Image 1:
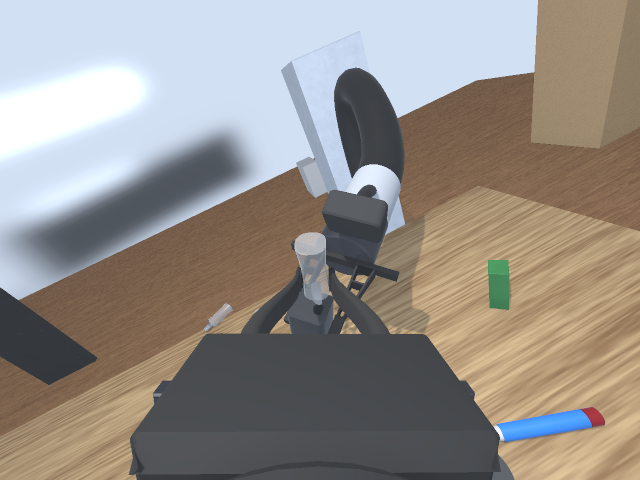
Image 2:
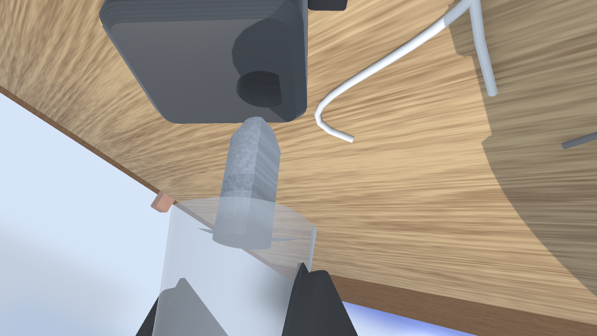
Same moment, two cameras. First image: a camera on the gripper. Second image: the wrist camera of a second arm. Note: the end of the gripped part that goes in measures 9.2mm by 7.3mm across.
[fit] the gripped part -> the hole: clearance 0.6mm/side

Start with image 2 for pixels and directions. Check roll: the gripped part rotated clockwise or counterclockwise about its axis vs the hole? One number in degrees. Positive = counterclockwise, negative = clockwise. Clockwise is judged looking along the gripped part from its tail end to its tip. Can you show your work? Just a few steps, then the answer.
Across its tip, its midline runs from (249, 127) to (270, 123)
Matched to the hole, that would run from (247, 125) to (272, 126)
So it's rolled about 21° counterclockwise
Answer: +21
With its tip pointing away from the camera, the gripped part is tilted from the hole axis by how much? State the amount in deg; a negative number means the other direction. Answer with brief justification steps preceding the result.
Tip at (260, 125)
30 mm back along its center line: (234, 309)
If it were straight, that would be at (243, 308)
The difference has a component of 1.2 px farther from the camera
At about 0.88 px/mm, that's 1.2 / 0.88 = 1.4 mm
Its tail end leans asin(1.4 / 30) = 3° that way, so its tip points closer to the camera
Answer: -3
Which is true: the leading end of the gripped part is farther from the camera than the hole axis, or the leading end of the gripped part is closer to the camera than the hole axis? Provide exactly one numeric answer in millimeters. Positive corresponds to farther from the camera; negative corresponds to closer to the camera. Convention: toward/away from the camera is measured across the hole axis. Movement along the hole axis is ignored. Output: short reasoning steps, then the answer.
Image 2: tip at (260, 125), hole at (263, 90)
Image 1: tip at (319, 301), hole at (318, 309)
Let g be the gap along the axis, d the offset away from image 2's camera, and s the offset to the right in image 2
s ≈ -0.1 mm
In image 2 it looks 6.1 mm out along the axis: 0.77 g + 0.64 d = 6.1
In image 1 it looks 5.9 mm out along the axis: 0.56 g - 0.69 d - 0.46 s = 5.9
Solving: g = 8.9 mm, d = -1.2 mm
Answer: -1.2
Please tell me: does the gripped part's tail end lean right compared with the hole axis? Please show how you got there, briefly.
Tip at (260, 125)
30 mm back along its center line: (234, 309)
If it were straight, that would be at (243, 308)
The difference has a component of 10.1 px left
At about 7.36 px/mm, that's 10.1 / 7.36 = 1.4 mm
Its tail end leans asin(1.4 / 30) = 3° that way, so its tip points right
Answer: No
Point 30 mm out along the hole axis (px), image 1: (317, 286)
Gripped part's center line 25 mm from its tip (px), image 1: (316, 282)
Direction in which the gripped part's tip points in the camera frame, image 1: [0.09, 0.74, 0.67]
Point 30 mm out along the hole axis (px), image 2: (250, 245)
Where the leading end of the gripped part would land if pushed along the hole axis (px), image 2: (263, 86)
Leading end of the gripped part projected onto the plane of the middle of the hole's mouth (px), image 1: (319, 308)
